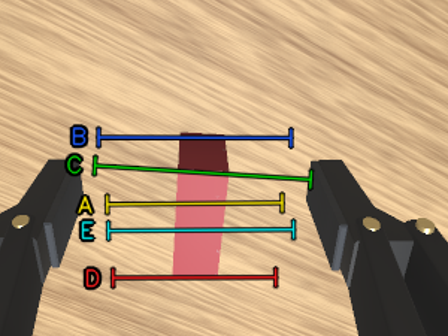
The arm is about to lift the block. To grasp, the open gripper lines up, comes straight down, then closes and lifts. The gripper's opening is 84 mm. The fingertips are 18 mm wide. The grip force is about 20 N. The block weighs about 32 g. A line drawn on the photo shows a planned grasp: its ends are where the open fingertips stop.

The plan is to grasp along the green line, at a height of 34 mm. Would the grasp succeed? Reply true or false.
false
